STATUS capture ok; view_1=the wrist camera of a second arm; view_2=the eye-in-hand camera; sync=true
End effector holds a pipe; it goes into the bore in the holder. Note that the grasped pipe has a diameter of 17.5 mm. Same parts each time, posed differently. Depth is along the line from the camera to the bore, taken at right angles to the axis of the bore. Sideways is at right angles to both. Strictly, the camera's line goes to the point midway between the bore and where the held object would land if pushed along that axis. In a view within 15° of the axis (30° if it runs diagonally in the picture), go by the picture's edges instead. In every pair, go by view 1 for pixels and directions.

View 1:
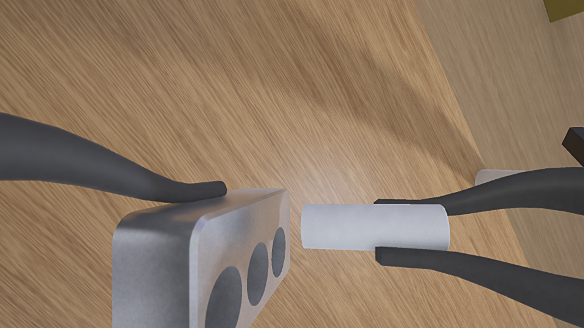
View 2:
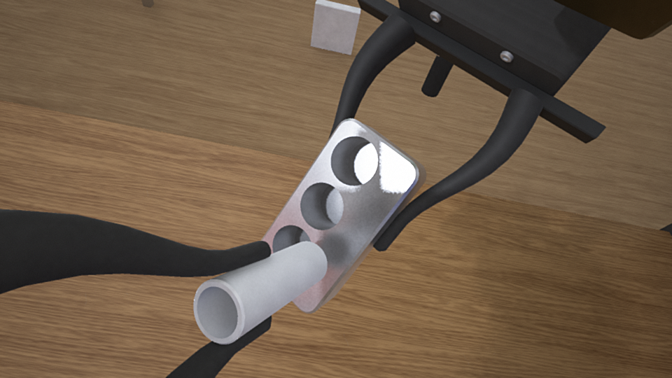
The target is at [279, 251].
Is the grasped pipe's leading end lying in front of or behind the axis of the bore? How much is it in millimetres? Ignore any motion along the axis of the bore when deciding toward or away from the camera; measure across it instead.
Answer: 11 mm in front
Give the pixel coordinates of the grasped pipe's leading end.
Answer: [305, 225]

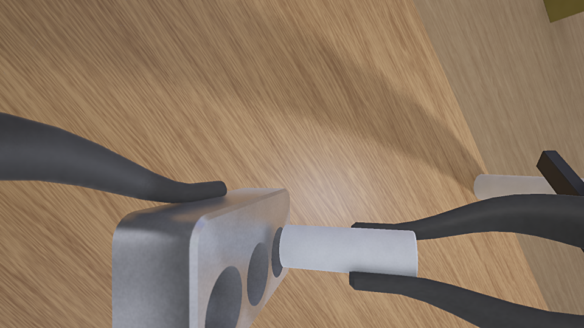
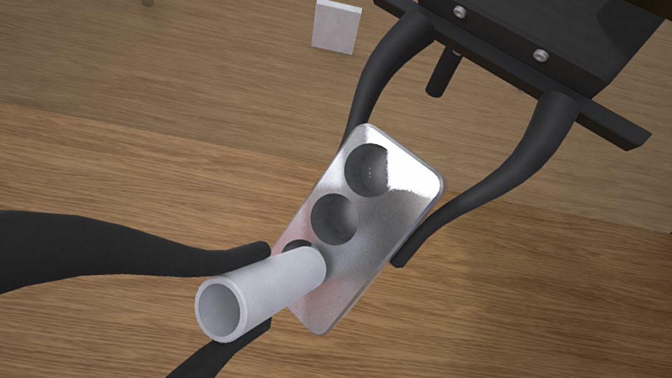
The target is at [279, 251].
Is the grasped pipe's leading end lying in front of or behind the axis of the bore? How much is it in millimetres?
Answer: 4 mm in front
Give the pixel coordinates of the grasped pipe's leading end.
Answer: [285, 245]

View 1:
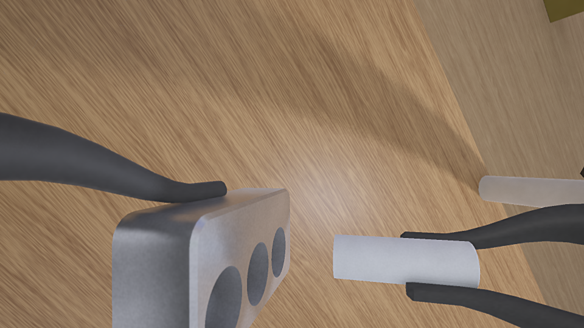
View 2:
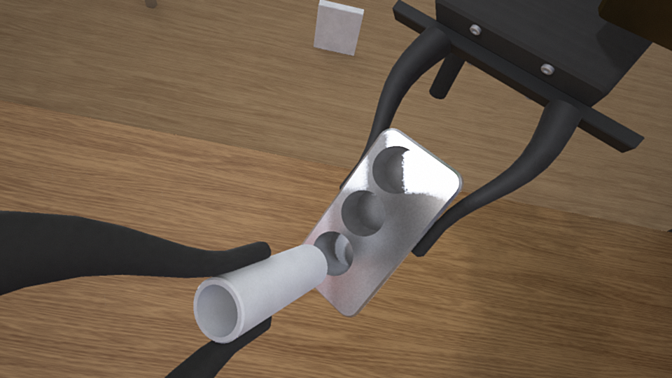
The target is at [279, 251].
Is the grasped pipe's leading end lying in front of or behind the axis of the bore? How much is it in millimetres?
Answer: 0 mm
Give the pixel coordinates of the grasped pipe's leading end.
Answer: [335, 255]

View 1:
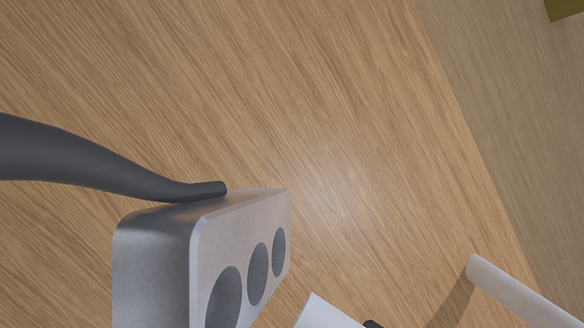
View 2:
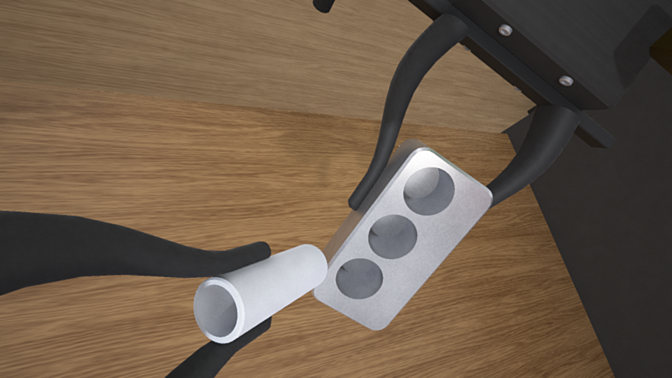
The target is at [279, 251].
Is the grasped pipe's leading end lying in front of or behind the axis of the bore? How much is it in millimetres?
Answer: 11 mm behind
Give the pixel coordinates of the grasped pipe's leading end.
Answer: [301, 310]

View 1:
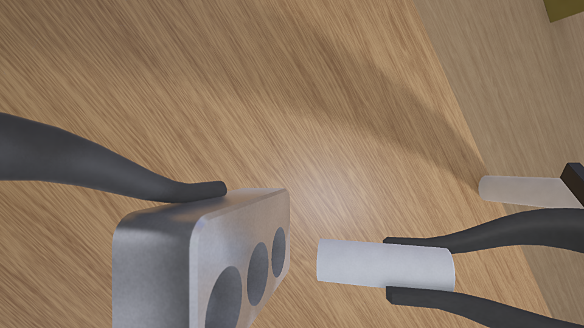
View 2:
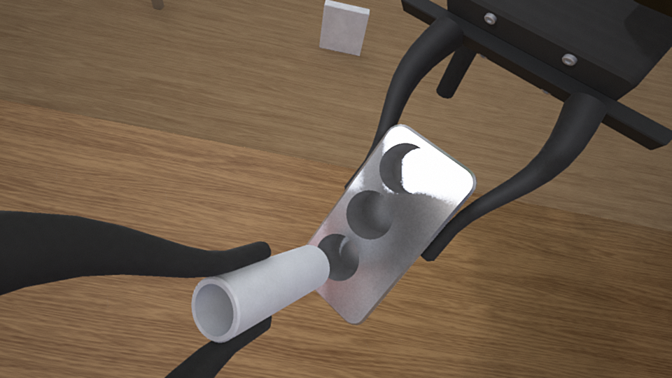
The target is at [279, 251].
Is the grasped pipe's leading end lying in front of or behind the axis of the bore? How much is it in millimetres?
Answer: 4 mm behind
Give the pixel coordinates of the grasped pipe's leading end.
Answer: [319, 259]
